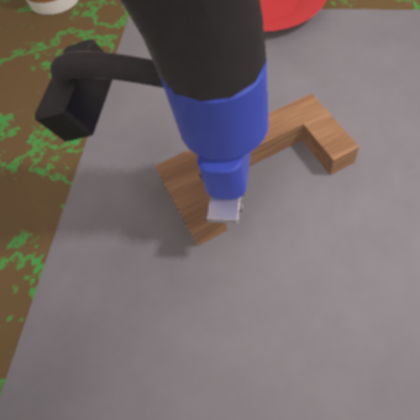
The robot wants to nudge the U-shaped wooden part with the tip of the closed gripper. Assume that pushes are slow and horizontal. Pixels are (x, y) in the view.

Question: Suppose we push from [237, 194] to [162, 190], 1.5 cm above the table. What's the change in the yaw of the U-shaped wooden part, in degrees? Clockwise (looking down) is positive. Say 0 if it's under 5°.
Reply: 25
